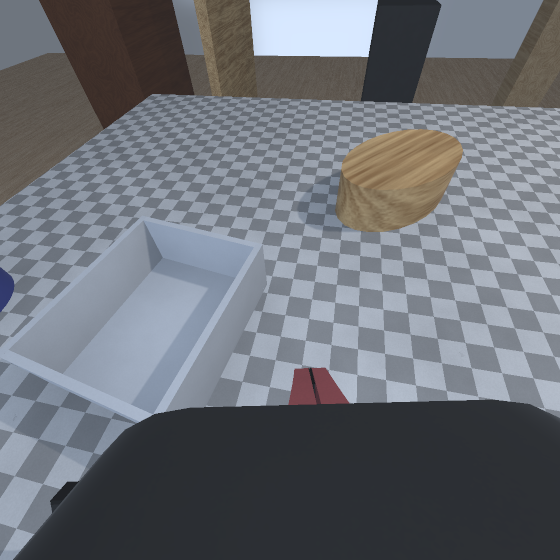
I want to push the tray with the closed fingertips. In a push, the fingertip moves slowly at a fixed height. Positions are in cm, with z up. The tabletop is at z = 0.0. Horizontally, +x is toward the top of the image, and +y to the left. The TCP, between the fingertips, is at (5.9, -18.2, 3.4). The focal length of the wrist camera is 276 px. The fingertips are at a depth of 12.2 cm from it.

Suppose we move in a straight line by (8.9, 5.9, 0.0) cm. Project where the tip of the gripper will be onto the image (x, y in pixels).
(209, 241)

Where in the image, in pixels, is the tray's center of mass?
(163, 316)

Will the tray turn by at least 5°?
Yes.
